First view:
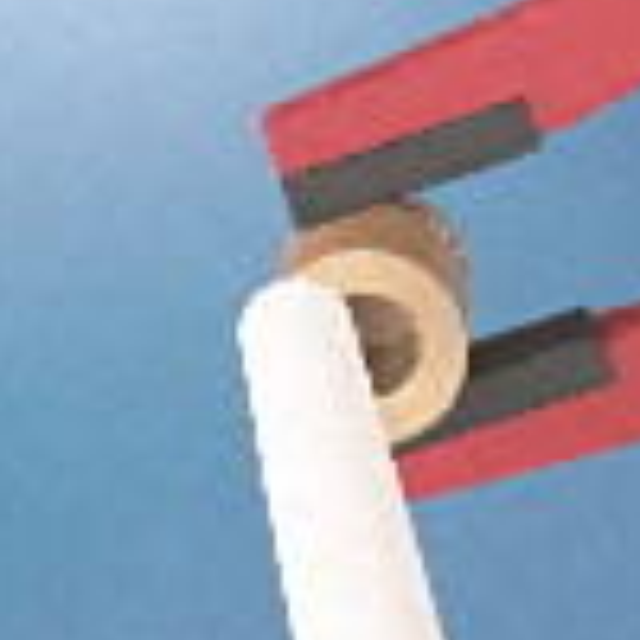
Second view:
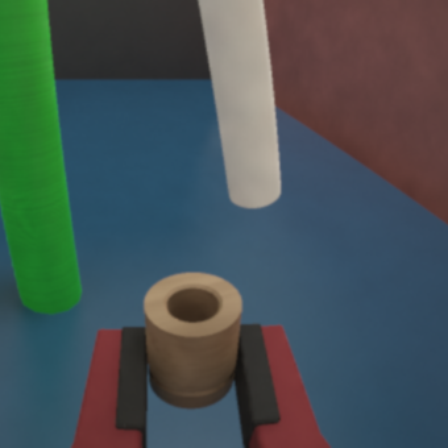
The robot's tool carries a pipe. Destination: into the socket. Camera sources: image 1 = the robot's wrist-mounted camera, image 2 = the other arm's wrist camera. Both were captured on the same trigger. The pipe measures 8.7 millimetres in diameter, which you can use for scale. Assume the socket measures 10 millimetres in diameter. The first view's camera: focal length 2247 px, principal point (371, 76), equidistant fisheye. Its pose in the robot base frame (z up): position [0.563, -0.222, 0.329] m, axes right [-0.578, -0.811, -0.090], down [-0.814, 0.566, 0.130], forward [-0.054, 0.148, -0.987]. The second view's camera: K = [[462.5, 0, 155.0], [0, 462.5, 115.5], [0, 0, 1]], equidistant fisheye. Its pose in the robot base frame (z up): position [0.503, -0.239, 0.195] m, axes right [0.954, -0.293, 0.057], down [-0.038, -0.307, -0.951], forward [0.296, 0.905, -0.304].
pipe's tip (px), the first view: (296, 330)
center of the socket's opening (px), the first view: (363, 350)
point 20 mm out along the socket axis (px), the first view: (351, 430)
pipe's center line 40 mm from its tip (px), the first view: (359, 602)
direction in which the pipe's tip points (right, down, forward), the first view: [-0.13, -0.32, 0.94]
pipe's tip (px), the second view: (254, 191)
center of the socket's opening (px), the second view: (193, 302)
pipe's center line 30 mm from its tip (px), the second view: (233, 15)
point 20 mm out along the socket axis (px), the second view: (194, 212)
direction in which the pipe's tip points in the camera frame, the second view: [0.20, 0.88, 0.43]
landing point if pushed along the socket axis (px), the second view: (246, 296)
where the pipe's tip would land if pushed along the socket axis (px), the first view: (316, 247)
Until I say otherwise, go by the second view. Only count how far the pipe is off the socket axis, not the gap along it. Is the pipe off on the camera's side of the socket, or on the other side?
the other side
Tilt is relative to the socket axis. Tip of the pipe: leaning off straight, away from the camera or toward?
Away
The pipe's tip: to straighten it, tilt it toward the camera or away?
Toward, by 9°.
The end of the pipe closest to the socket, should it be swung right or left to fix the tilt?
It should be swung left.
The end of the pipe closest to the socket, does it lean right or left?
It leans right.
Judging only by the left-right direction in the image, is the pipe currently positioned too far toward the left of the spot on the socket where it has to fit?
No
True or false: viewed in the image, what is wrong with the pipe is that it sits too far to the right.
True
